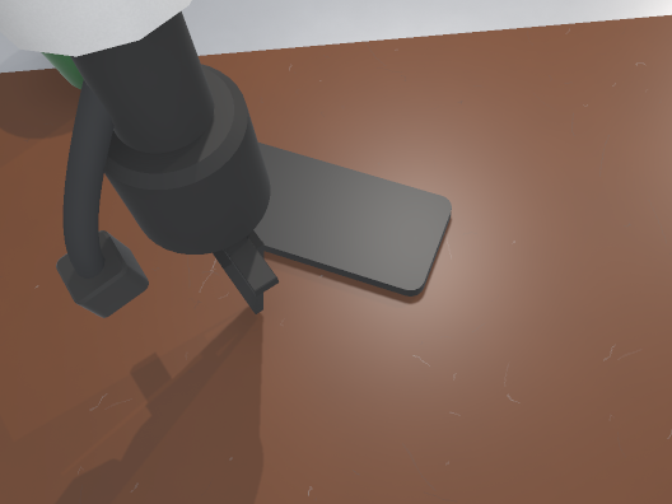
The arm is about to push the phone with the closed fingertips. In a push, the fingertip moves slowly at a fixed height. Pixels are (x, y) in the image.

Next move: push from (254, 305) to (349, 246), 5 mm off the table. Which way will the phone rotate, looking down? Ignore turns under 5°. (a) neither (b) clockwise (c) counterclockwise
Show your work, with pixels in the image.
In the image, it goes mostly right.
The center of mass is at (329, 215).
The push's line passes below the center of mass.
Pushing right, below the center of mass, turns it counterclockwise.
Answer: c
